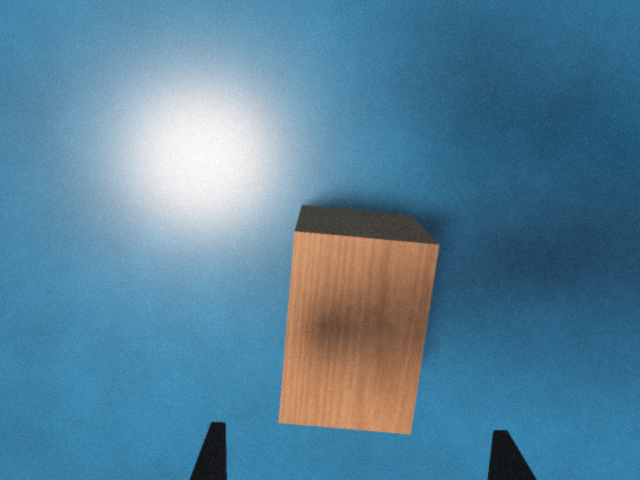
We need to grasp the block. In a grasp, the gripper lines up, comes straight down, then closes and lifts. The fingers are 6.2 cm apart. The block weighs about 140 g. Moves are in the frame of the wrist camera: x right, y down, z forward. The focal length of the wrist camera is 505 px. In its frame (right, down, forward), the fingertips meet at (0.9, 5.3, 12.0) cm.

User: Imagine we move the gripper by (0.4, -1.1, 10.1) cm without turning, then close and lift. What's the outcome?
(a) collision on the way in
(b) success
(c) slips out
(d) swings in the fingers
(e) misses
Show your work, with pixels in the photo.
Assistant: Open fingertips: (279, 333) and (420, 337)
Their height above the table: 2.6 cm
Way in: clear.
The fingers overlap it by 3.3 cm from their tips.
Width at the pads: 5.1 cm
Once gripped, the pads press on it head-on.
Weight: about 140 g
Center of mass: (351, 308), 1.3 cm horizontally from the middle of where it's gripped
The pads can hold that.
Answer: b

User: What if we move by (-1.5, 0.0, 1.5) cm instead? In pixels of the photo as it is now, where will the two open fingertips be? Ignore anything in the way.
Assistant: (178, 435) and (411, 442)

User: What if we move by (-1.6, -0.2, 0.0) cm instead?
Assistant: (161, 451) and (422, 459)

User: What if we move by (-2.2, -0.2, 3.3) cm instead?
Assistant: (174, 406) and (380, 411)

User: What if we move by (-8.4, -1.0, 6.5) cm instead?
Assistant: (30, 355) and (199, 359)

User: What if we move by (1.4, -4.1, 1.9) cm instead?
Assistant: (290, 279) and (516, 285)

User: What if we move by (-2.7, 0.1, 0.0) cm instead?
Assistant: (114, 465) and (375, 472)
